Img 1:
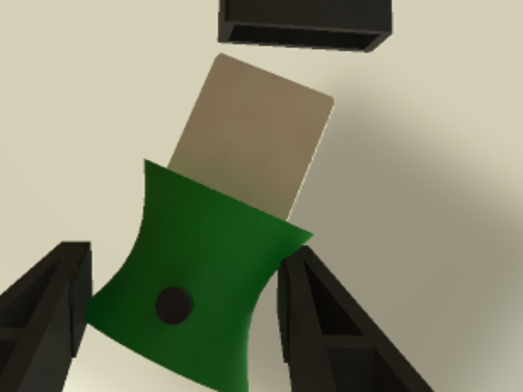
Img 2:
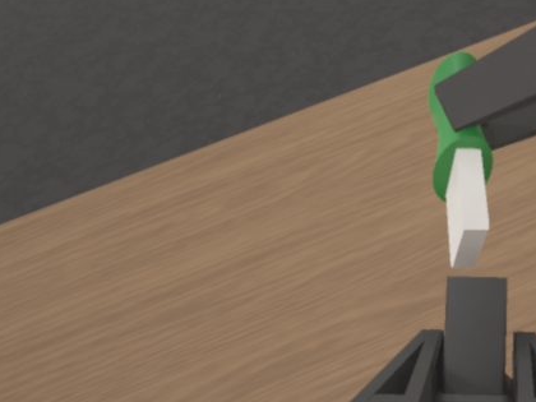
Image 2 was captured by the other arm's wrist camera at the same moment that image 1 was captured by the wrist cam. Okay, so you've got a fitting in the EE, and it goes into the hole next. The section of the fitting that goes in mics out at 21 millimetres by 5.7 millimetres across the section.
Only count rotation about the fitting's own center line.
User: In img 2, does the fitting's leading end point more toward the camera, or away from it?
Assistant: toward

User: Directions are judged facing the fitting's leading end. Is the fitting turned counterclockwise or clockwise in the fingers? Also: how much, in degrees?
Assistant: clockwise, 8°
